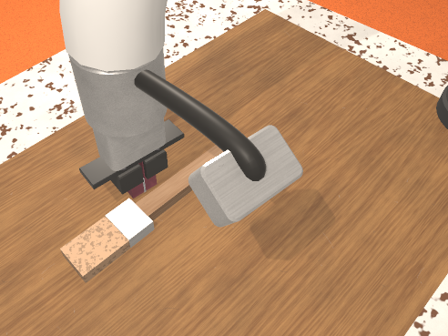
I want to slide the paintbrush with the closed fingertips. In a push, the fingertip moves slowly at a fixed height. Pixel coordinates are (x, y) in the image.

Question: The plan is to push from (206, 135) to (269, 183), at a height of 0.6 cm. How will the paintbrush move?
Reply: It slides, and turns clockwise by about 30° (seen from above).
